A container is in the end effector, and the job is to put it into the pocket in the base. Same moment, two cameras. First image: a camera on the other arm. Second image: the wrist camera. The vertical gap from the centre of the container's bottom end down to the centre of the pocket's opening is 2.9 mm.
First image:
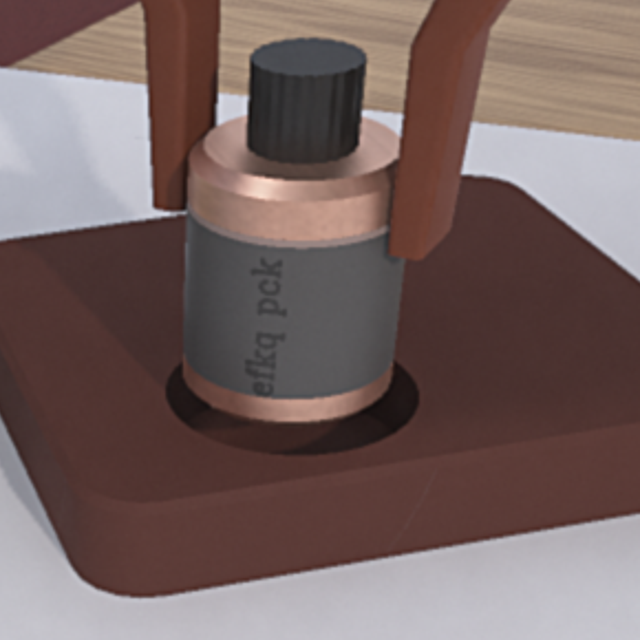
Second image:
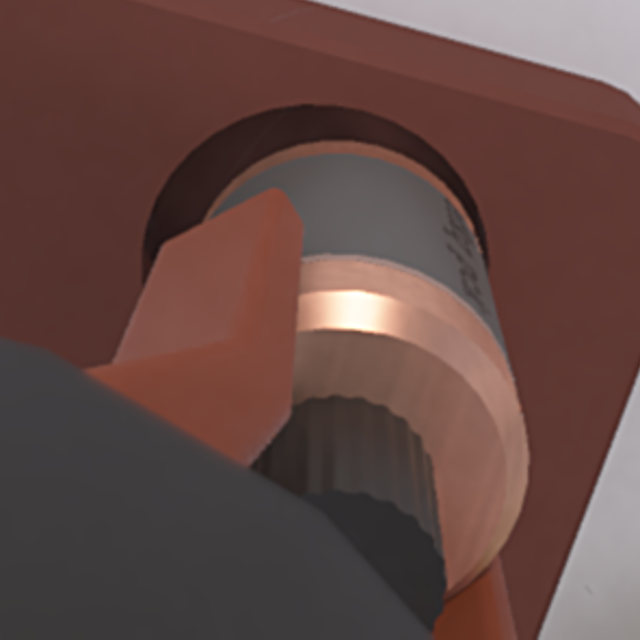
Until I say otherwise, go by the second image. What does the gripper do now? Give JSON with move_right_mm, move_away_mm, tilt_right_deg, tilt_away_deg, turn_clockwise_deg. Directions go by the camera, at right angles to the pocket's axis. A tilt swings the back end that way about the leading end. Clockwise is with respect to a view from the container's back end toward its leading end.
{"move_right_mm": -2.4, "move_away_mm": 1.4, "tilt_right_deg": 0, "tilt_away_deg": 0, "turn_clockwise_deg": 0}

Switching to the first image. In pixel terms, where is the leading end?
[285, 381]

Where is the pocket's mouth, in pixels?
[290, 390]

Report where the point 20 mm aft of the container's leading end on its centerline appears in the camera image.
[293, 259]

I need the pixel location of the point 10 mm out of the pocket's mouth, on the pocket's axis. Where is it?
[295, 332]

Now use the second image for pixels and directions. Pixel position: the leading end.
[336, 269]

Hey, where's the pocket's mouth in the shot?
[315, 269]

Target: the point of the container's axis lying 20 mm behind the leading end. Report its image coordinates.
[336, 367]

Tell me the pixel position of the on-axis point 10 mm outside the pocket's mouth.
[313, 313]

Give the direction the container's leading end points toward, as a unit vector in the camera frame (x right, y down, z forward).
[0.00, -0.23, 0.97]

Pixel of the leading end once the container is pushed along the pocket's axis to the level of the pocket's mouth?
[336, 257]

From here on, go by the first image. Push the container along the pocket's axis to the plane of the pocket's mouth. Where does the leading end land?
[283, 398]

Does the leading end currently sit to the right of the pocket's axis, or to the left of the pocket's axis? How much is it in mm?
1 mm left

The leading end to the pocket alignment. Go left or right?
right
